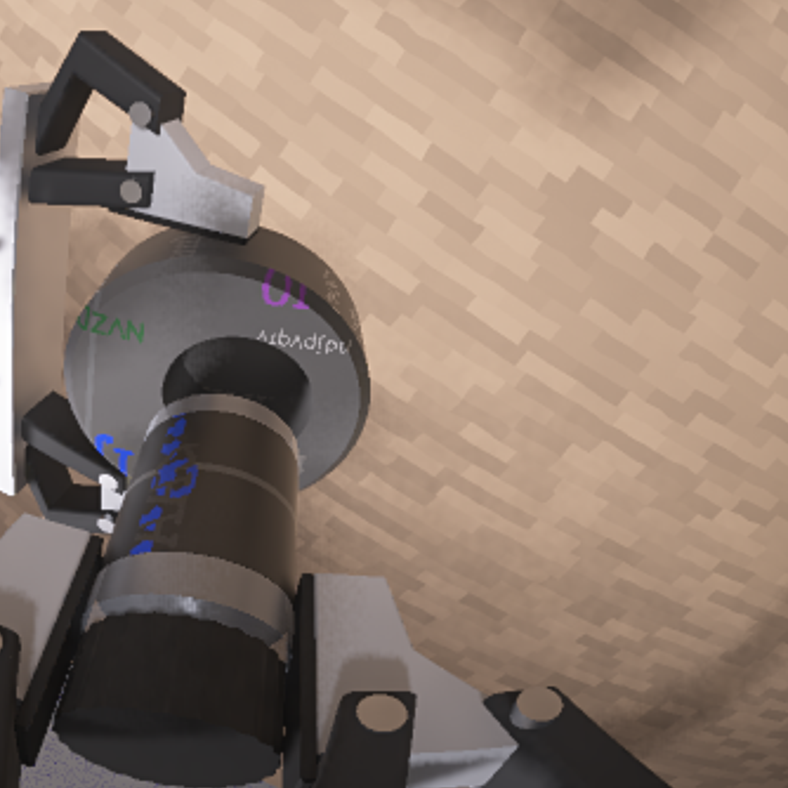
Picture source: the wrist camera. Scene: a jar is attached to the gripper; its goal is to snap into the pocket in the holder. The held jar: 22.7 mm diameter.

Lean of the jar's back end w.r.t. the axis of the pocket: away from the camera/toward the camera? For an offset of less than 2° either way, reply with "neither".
away
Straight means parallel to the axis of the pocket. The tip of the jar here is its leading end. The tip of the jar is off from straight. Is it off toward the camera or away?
toward
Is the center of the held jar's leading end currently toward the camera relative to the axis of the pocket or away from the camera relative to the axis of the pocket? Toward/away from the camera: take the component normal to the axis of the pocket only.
toward
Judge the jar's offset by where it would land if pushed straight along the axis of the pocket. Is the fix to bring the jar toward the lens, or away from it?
Away from the lens, 6.7 mm.
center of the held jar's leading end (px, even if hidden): (223,443)
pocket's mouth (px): (236,400)
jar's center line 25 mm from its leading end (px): (201,563)
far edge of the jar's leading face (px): (216,483)
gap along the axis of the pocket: 23.1 mm
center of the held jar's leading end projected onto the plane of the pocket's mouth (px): (236,370)
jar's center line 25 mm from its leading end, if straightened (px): (202,554)
